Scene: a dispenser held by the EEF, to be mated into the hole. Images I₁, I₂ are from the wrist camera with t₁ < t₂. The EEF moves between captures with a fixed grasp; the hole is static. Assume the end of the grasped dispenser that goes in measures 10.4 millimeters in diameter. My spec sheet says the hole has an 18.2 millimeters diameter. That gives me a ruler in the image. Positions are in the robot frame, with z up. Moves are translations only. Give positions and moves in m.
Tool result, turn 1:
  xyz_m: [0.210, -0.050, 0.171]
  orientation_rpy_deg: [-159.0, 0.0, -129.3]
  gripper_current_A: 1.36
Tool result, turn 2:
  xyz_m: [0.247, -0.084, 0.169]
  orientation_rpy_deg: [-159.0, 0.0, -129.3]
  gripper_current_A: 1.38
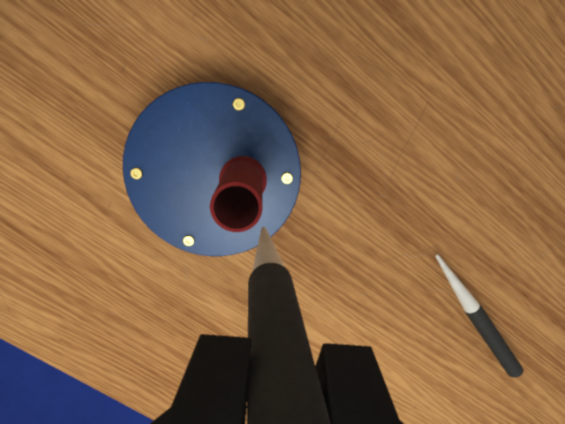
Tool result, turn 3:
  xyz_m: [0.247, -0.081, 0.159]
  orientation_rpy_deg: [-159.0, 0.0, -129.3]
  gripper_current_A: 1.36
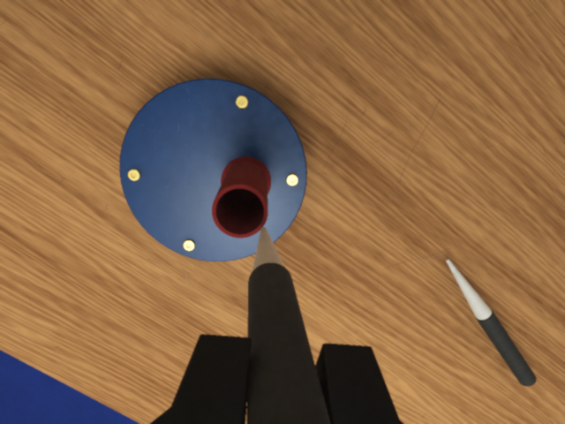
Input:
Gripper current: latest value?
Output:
1.36 A
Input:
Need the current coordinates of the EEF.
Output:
[0.247, -0.081, 0.159]
